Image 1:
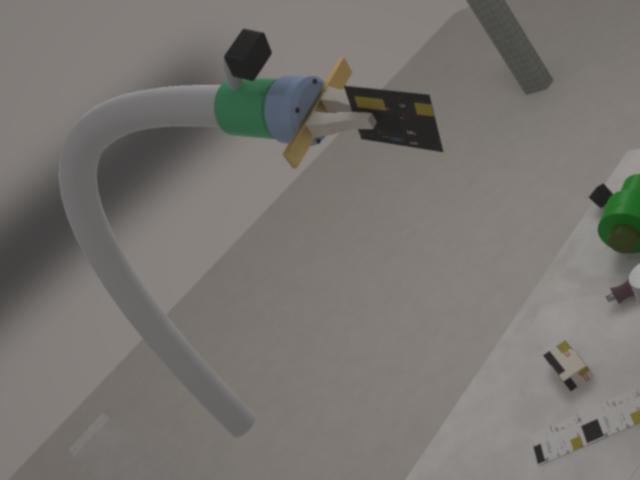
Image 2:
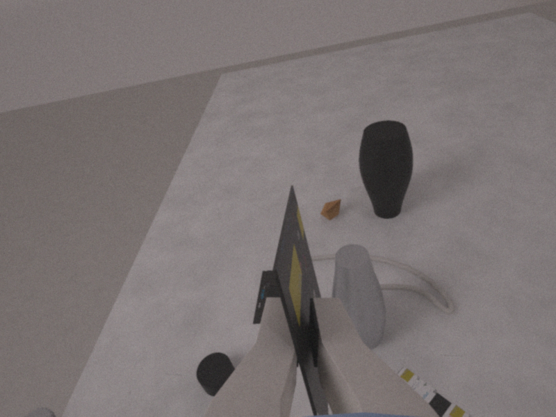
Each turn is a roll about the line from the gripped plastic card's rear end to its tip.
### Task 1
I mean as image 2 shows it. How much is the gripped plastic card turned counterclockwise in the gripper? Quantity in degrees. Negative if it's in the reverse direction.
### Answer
15
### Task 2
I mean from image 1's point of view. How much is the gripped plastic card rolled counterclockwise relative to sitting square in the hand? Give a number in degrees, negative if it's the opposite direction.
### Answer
-15
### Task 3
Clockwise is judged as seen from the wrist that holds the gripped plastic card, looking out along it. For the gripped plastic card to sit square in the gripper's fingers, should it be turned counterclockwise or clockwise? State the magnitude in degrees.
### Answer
15° clockwise
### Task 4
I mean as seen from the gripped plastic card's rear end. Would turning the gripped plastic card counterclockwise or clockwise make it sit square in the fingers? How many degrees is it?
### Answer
15° clockwise
